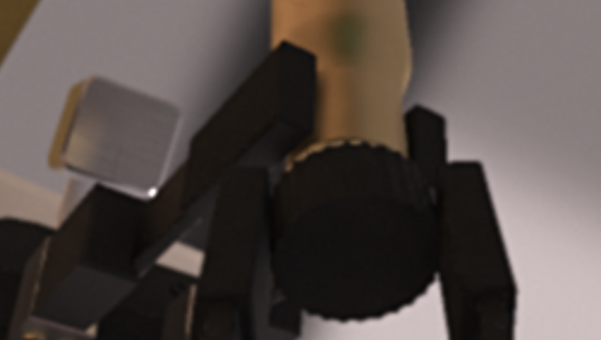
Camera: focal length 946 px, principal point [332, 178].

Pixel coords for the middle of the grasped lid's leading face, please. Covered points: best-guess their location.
[349, 207]
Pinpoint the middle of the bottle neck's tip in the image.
[348, 181]
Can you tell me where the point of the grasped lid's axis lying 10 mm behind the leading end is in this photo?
[355, 245]
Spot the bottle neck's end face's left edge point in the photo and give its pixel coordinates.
[288, 184]
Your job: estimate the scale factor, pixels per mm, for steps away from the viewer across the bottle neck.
3.5
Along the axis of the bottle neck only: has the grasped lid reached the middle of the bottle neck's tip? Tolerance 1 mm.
no
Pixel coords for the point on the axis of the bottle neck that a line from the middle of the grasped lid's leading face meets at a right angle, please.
[350, 219]
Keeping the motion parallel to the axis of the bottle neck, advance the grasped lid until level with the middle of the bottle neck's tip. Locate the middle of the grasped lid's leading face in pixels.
[347, 169]
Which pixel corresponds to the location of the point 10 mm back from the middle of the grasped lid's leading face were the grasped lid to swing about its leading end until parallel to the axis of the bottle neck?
[352, 253]
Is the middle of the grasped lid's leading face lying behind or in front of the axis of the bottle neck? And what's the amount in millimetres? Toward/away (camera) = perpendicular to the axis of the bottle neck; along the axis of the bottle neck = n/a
in front, 3 mm
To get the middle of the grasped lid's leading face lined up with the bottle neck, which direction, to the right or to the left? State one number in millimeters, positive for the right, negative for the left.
0
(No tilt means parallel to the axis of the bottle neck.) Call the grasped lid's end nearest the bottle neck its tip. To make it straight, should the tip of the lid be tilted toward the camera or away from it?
The tip should be tilted 11° toward the camera.
